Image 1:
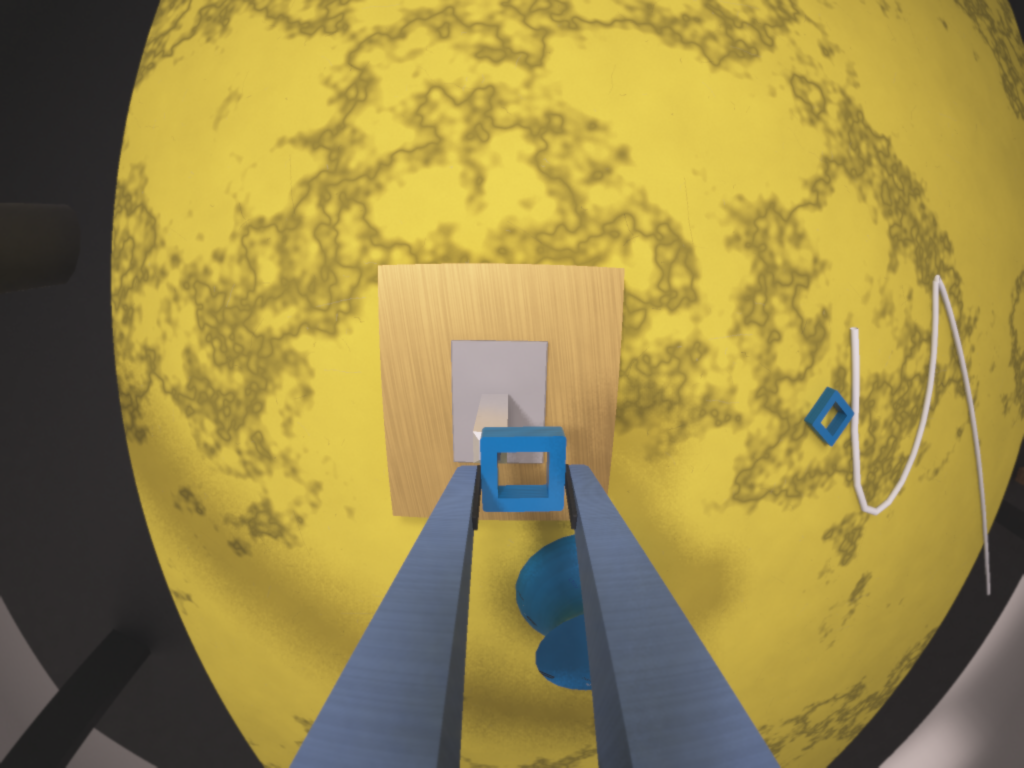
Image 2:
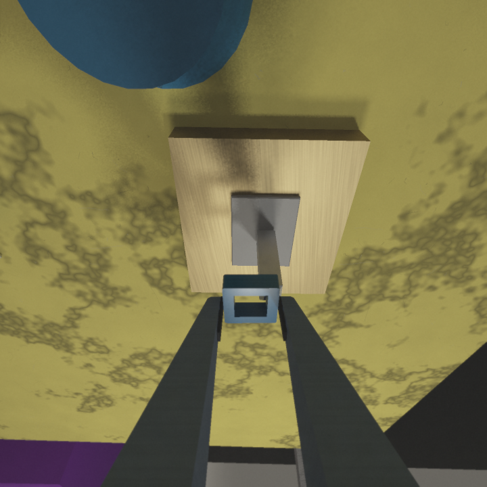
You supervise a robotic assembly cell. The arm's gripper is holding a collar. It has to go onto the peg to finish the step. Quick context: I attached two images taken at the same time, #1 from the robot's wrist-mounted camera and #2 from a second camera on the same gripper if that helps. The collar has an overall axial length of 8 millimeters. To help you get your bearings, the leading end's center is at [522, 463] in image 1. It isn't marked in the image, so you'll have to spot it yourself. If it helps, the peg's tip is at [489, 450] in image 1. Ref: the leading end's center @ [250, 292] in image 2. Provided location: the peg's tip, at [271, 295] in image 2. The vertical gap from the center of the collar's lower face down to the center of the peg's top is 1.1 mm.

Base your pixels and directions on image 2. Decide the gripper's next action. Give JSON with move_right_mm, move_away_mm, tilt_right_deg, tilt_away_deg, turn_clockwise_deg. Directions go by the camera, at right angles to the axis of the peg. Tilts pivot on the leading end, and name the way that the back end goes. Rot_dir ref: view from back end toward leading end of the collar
{"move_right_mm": 9.5, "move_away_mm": 4.6, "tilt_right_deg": 0, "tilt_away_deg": 0, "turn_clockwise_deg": 1}
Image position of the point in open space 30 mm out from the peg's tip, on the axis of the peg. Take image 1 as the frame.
[484, 498]
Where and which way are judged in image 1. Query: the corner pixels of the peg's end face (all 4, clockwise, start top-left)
[479, 440], [500, 440], [500, 460], [479, 460]
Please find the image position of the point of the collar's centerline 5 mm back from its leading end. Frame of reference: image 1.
[522, 470]
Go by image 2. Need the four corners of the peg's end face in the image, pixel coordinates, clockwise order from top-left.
[264, 291], [278, 291], [277, 300], [263, 300]
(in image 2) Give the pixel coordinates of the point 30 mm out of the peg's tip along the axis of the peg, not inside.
[276, 355]
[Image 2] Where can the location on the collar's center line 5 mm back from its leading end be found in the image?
[250, 300]
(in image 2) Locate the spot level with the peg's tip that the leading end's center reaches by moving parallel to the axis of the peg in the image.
[250, 290]
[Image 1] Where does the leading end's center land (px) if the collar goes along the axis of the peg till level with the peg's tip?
[522, 462]
